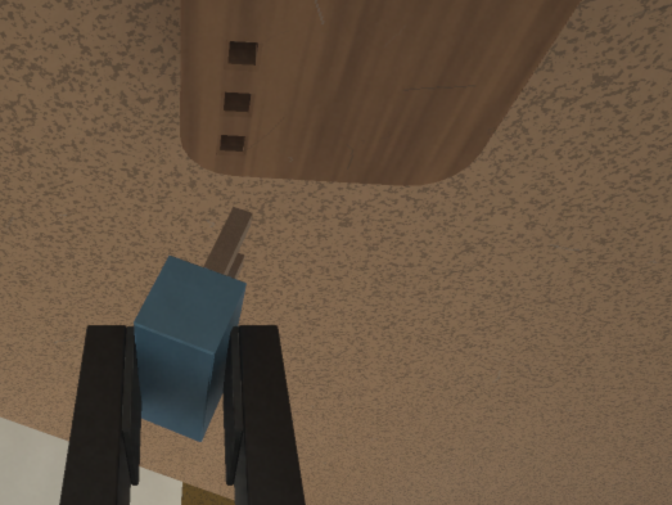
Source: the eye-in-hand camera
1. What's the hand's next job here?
Tilt the held connector's back end 19° right and 8° away from the camera, pivoting on its leading end. Shift the held connector 0.9 mm left and 7.9 mm towards the camera. Then push it straight in.

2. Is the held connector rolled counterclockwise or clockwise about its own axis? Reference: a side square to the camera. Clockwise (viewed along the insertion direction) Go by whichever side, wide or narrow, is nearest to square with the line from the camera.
Counterclockwise

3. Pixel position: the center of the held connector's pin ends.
(235, 257)

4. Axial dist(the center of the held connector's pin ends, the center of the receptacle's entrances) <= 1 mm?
No

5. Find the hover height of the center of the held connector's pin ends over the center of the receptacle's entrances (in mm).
29.5 mm

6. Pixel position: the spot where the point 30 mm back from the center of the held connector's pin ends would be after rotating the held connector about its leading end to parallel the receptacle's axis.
(229, 407)

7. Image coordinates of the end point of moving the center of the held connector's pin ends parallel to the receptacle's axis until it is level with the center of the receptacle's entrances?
(240, 133)
